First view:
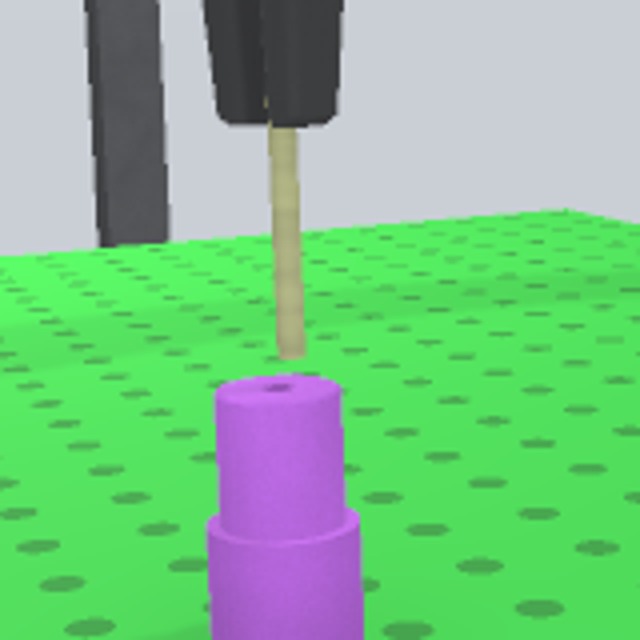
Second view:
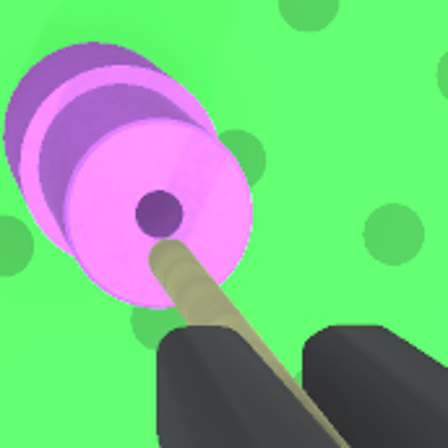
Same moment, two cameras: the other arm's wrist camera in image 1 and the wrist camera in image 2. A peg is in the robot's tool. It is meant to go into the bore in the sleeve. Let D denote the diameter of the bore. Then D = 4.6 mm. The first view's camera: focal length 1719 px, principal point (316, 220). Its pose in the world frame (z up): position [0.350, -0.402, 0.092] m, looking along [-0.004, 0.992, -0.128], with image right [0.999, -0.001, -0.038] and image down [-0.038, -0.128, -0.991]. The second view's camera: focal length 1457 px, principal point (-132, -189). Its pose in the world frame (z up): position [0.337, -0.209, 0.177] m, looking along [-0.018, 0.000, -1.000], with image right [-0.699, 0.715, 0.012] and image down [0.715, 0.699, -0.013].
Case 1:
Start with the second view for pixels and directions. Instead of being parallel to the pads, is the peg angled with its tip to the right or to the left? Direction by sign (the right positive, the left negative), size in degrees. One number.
0.0
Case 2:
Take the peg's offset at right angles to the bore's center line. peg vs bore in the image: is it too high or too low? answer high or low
low
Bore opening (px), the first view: (277, 388)
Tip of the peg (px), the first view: (291, 356)
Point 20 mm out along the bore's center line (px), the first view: (271, 249)
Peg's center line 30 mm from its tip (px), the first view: (283, 148)
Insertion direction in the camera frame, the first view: [0.04, 0.99, 0.13]
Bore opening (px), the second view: (159, 214)
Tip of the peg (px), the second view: (170, 259)
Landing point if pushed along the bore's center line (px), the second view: (160, 247)
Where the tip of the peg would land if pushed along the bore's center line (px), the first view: (292, 383)
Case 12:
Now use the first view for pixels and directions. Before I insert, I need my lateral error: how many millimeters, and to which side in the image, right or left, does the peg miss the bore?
2.2 mm, right
